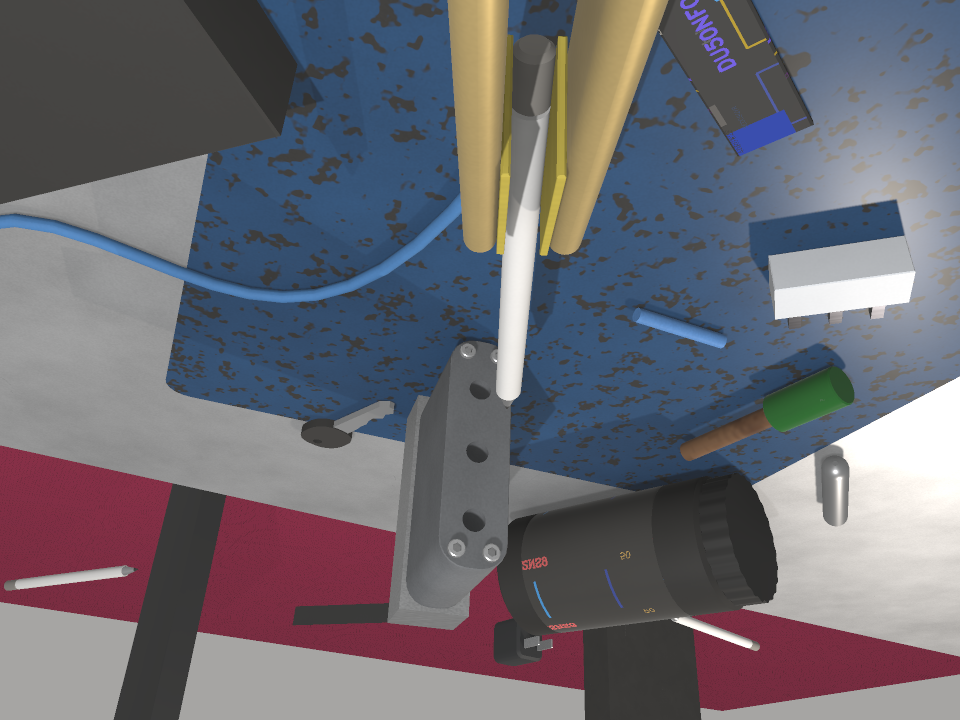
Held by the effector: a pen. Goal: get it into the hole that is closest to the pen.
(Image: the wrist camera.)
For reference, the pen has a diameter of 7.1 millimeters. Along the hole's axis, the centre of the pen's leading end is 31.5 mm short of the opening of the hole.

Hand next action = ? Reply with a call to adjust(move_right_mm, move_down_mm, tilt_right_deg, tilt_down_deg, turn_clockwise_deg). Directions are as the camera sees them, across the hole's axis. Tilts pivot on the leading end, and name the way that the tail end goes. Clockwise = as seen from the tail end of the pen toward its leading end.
adjust(-0.1, 0.6, 16, 0, 0)
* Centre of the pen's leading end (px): [506, 408]
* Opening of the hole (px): [477, 452]
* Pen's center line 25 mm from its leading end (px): [510, 365]
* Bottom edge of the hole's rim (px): [477, 462]
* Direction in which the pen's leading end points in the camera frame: [-0.01, 0.51, 0.86]
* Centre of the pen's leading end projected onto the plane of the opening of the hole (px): [477, 450]
